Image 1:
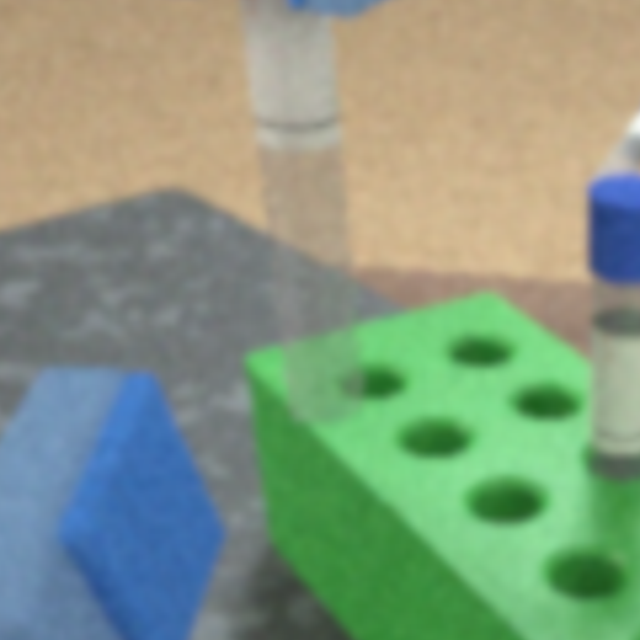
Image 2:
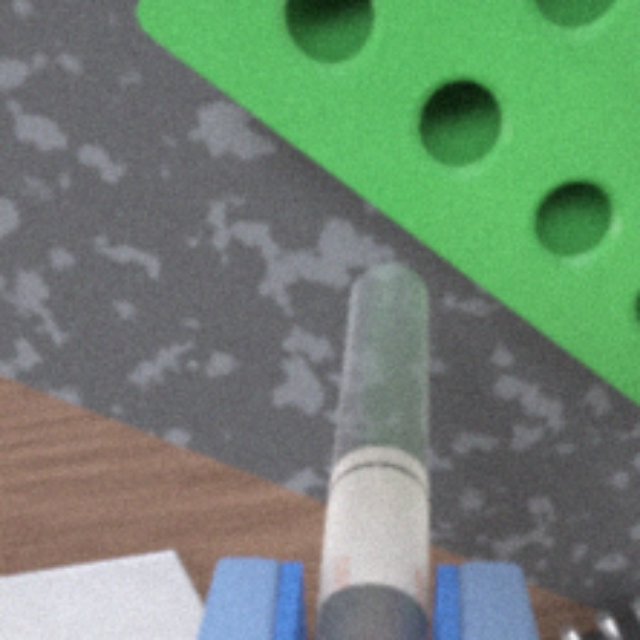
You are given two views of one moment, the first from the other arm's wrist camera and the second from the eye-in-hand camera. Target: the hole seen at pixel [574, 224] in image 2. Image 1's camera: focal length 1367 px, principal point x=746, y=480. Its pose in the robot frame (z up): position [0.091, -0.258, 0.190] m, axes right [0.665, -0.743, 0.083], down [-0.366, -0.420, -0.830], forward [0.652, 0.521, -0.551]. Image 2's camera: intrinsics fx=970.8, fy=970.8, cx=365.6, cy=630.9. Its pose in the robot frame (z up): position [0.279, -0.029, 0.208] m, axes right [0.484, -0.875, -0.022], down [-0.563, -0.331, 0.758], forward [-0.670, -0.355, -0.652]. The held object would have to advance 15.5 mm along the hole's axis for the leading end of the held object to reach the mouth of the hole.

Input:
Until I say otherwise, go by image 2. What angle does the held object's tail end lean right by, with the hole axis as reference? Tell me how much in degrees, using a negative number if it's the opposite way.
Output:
-1
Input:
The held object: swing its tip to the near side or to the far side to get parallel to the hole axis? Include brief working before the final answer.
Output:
If it were straight, the held object would be seen about 30° from end-on
It's seen about 29° from end-on
Its tail end leans 30 - 29 = 1° to the near side, so its tip points to the far side
=> Near side
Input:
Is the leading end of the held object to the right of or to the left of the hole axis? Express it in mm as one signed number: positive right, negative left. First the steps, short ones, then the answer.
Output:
Tip at x=389, y=297, hole at x=574, y=224
Gap along the axis ≈ 15.5 mm
Pushed straight in, it lands at x=390, y=249
Its miss has a component of 186.4 px left
Scale that way ≈ 5.86 px/mm
Offset = 186.4 / 5.86 = 31.8 mm
=> -31.8
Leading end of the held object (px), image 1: x=327, y=408
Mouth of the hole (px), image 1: x=507, y=499
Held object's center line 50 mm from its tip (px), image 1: x=298, y=131
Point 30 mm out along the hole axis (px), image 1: x=504, y=355
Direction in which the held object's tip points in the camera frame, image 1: [-0.07, 0.85, 0.52]
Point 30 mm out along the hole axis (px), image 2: x=597, y=320
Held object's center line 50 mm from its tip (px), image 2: x=378, y=490
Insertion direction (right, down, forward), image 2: [0.02, -0.76, 0.65]
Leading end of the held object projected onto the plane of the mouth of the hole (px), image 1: x=334, y=481
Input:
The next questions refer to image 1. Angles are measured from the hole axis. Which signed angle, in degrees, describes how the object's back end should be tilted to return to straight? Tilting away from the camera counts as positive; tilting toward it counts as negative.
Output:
-2°
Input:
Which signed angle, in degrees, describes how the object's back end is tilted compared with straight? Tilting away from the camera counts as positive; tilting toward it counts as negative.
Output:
+2°
